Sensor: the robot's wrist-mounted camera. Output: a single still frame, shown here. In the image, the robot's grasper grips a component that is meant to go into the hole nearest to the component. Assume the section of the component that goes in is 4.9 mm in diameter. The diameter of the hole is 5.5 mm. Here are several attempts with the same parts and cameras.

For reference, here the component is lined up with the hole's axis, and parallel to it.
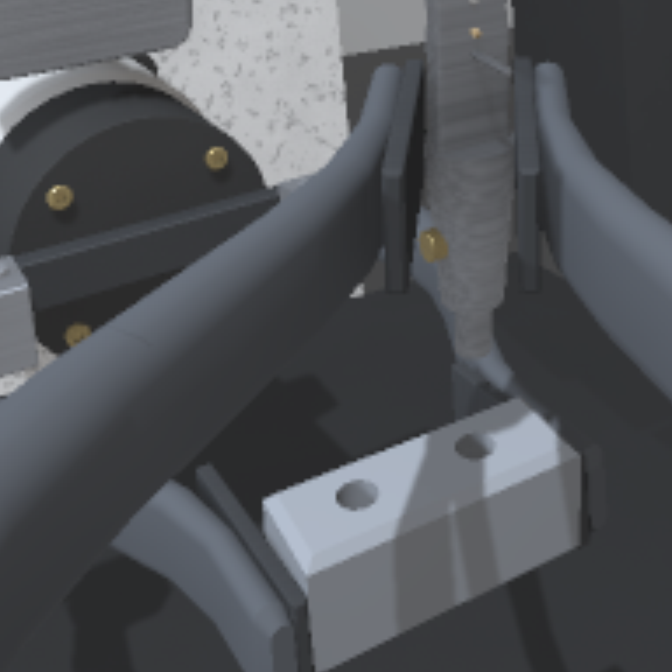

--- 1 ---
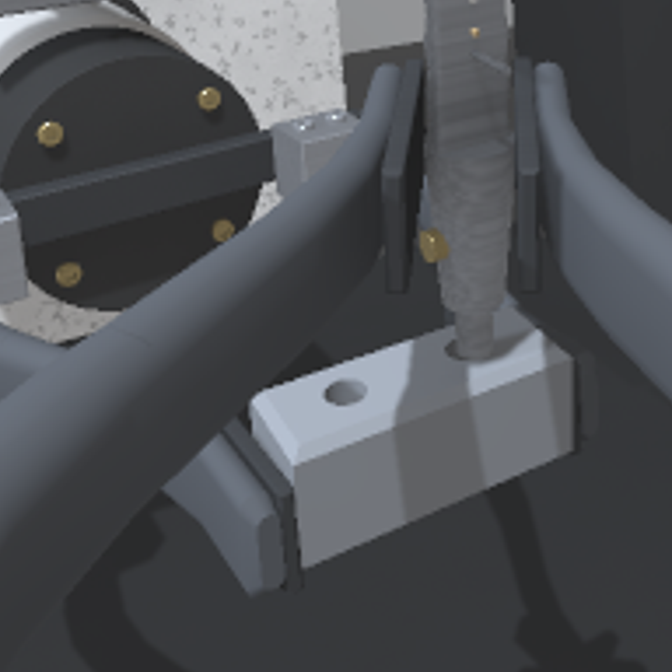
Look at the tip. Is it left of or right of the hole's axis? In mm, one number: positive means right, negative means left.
1.2
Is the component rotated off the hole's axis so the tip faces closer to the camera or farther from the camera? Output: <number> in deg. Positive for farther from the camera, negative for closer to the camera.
0
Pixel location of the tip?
[474, 349]
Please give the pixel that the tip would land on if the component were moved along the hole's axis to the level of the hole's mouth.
[474, 357]

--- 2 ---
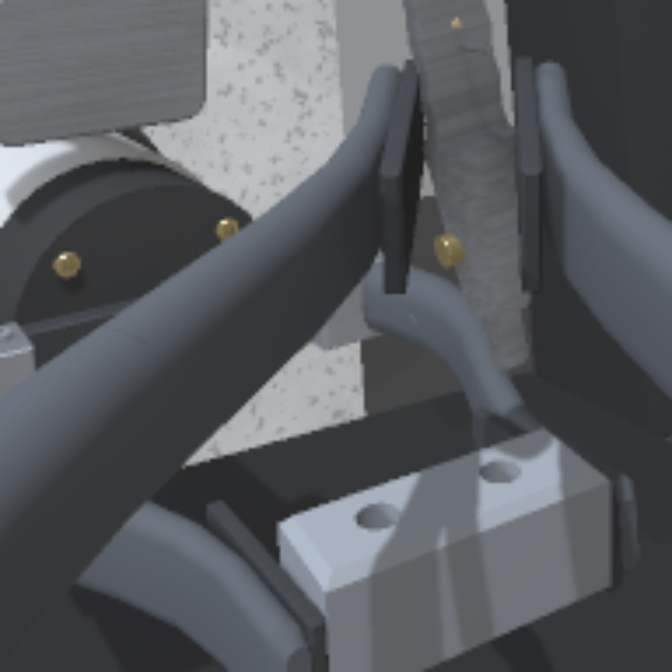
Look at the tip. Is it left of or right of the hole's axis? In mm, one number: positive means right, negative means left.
1.4
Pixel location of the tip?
[509, 360]
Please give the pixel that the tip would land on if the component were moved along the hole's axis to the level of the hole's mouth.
[511, 470]

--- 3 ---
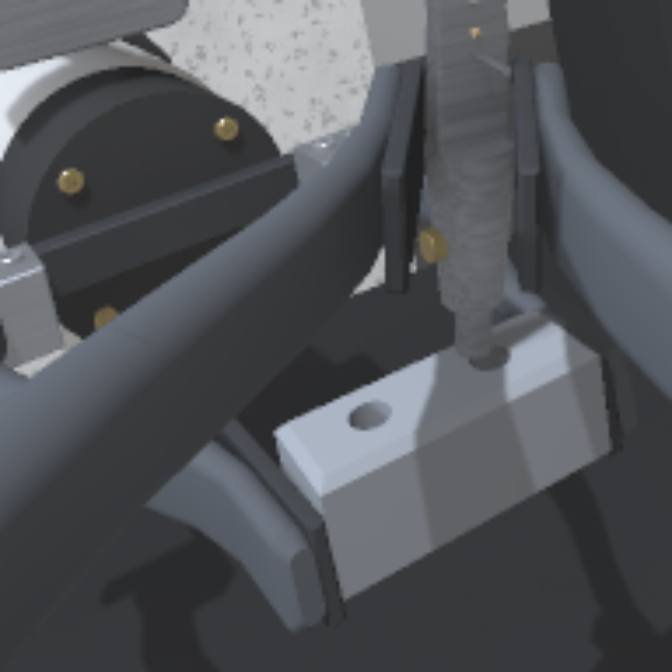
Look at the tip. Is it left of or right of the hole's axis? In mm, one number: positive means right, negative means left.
-2.0
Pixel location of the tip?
[473, 349]
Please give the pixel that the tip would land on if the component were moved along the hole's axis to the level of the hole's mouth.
[473, 351]

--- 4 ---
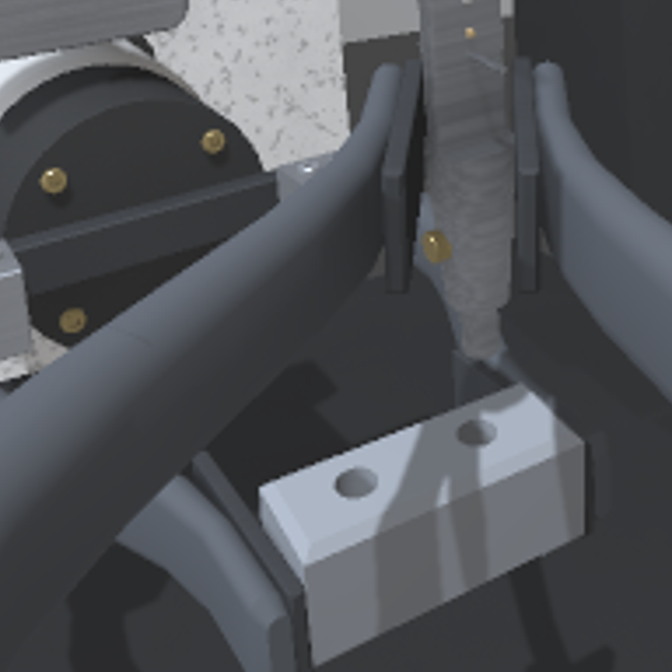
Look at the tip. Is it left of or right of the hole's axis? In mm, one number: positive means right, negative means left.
0.8
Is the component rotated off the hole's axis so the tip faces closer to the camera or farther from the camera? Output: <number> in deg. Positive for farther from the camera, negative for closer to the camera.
-1
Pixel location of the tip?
[481, 348]
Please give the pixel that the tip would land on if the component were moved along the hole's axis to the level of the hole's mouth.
[482, 418]

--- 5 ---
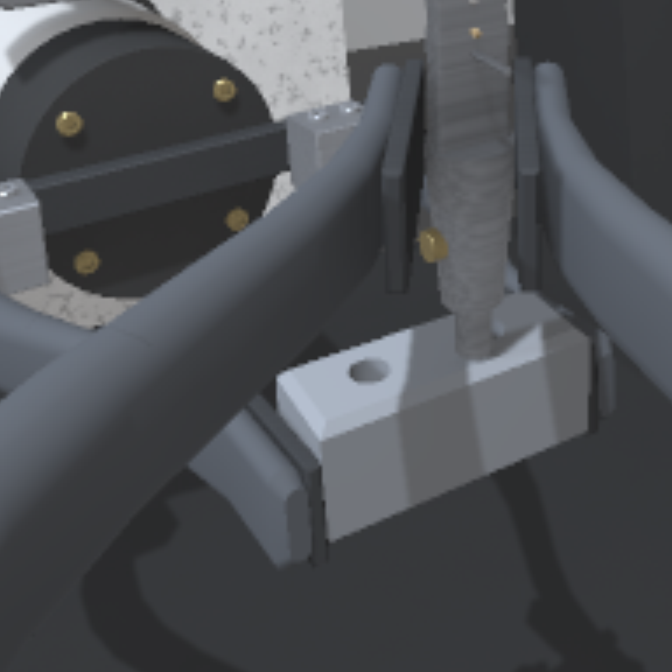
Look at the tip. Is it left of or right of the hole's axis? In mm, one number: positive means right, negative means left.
-1.6
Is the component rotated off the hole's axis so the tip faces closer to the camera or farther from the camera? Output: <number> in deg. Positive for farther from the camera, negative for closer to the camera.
0
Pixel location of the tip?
[473, 349]
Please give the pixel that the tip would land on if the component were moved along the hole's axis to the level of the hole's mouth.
[473, 353]
